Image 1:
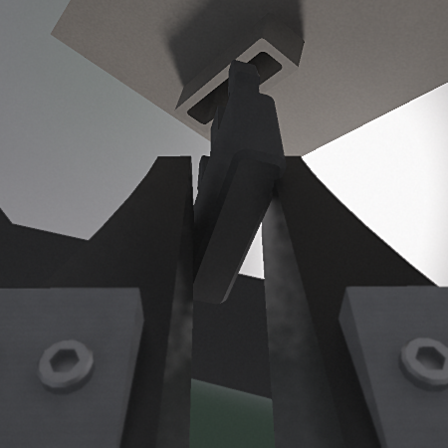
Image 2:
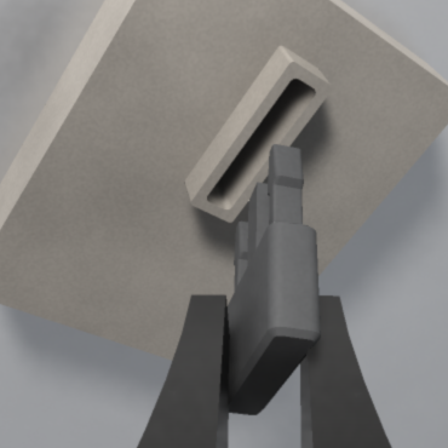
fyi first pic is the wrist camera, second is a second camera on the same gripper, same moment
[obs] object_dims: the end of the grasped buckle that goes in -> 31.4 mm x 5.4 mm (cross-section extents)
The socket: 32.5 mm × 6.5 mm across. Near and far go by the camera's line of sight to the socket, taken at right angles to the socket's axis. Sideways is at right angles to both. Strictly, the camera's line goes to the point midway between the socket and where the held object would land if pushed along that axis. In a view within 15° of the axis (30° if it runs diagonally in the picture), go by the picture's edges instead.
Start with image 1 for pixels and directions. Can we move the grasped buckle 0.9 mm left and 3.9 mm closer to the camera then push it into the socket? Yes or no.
No. That move goes the wrong way. Swing the grasped buckle's tail end 10° left and 22° farther from the camera, pivoting on its leading end. Twist it 23° clockwise, as seen from its tail end. Move the grasped buckle 0.9 mm left and 3.9 mm farther from the camera. Then guide it straight in.

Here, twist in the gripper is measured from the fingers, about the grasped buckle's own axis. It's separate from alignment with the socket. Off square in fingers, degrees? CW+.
+16°

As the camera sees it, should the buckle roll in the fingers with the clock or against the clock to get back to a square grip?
against the clock
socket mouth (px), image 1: (230, 91)
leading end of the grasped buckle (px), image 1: (225, 118)
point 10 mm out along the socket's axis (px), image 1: (220, 122)
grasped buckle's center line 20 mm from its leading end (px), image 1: (227, 170)
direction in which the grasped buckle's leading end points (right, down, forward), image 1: [-0.01, -0.65, 0.76]
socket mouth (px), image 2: (259, 147)
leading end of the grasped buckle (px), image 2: (266, 192)
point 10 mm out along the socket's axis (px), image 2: (271, 171)
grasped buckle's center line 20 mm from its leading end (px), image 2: (265, 278)
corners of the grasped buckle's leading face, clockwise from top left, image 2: (273, 143), (301, 148), (259, 233), (235, 229)
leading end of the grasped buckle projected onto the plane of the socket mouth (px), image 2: (252, 163)
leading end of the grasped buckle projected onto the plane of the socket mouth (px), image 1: (237, 82)
